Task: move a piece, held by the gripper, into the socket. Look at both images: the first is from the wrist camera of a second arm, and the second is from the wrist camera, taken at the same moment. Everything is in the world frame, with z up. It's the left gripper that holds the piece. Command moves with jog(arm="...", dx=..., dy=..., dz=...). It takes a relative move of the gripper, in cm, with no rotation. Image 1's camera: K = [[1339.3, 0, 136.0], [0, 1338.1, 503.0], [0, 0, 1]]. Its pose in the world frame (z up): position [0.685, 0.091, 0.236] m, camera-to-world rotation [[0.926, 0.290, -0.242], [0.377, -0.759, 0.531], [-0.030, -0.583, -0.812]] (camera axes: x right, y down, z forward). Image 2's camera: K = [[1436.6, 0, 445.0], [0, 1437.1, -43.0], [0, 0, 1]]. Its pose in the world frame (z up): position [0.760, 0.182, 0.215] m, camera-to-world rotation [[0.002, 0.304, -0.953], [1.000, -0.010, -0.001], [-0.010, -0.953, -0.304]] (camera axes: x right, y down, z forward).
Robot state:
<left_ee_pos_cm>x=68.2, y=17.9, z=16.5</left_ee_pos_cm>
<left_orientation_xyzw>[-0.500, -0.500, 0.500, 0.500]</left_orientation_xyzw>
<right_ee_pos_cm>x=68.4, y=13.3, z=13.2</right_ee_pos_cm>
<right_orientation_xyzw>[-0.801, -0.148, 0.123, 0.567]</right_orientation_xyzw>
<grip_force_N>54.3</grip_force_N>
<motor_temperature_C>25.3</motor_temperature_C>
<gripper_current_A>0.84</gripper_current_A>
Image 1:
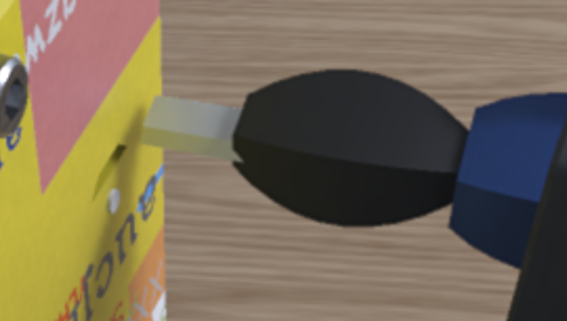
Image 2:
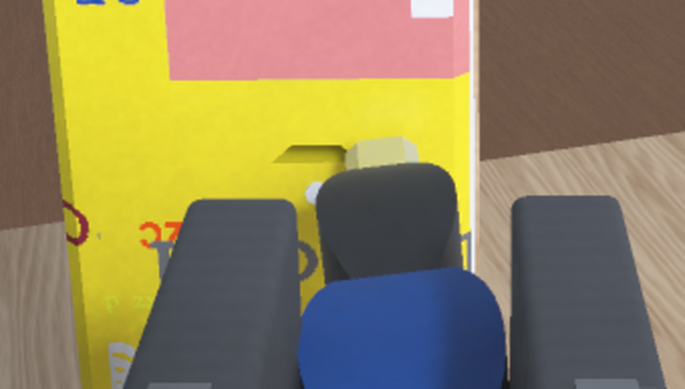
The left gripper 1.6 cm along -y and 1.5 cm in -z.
jog(arm="left", dx=0.0, dy=-1.6, dz=-1.5)

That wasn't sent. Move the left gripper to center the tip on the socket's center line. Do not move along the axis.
jog(arm="left", dx=0.0, dy=-0.6, dz=-0.2)

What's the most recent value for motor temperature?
25.3 C
